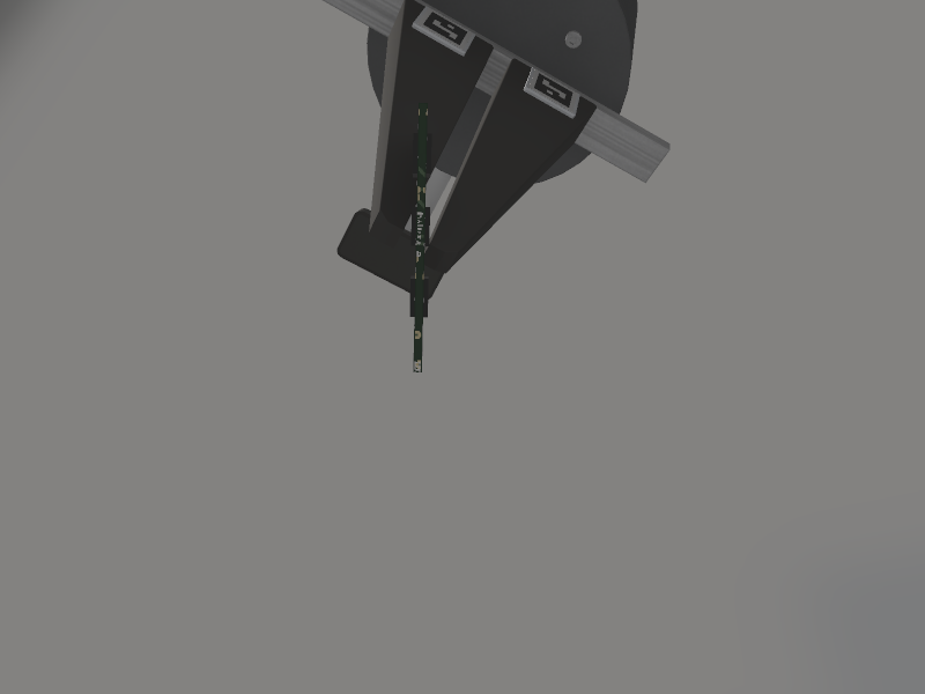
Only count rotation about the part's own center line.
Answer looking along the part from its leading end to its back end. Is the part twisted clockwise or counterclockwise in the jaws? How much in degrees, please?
26.2° counterclockwise
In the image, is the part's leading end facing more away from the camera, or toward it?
Toward
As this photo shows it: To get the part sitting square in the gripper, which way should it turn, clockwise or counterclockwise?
Clockwise
